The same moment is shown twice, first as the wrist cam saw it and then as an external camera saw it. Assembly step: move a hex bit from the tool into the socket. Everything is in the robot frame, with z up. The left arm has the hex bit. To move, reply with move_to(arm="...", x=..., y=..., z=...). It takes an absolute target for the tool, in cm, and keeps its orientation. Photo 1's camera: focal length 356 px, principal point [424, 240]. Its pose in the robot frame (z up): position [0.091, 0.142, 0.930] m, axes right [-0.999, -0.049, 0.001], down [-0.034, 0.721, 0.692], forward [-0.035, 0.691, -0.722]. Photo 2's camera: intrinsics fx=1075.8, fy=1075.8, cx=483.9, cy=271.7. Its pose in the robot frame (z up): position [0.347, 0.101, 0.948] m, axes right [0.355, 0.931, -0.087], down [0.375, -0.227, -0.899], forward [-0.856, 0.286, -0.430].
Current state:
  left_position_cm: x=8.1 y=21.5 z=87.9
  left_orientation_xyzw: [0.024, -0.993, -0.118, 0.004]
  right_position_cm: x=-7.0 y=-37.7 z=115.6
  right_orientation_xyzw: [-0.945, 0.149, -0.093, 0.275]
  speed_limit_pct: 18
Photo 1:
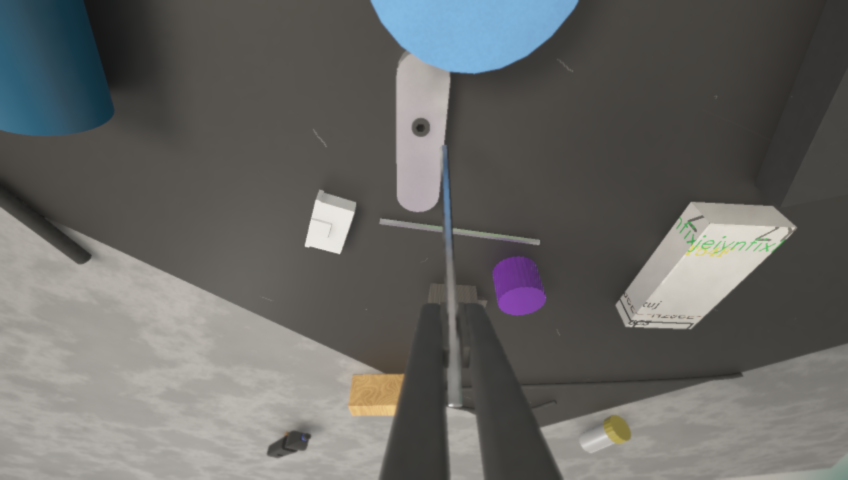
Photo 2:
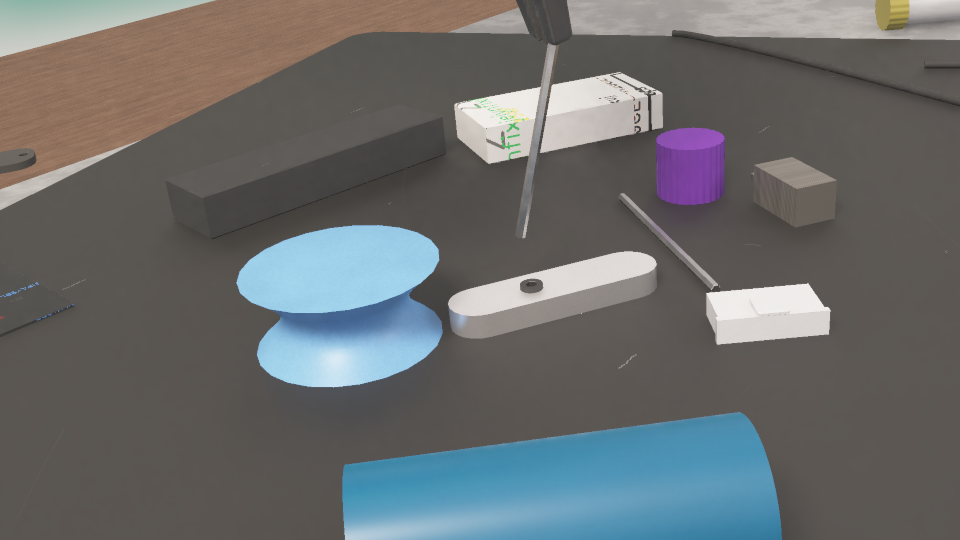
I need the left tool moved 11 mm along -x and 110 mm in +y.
move_to(arm="left", x=7.0, y=32.5, z=87.9)
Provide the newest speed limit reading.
18%
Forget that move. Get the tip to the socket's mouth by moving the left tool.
move_to(arm="left", x=8.9, y=21.4, z=86.8)
